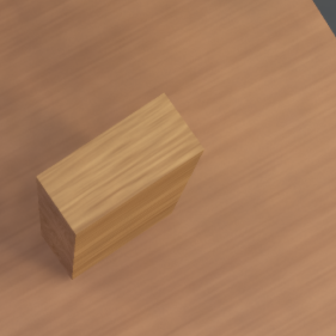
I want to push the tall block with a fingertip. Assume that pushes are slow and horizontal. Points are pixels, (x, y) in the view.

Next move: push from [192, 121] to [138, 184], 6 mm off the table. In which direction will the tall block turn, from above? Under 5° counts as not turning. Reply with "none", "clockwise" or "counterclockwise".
none
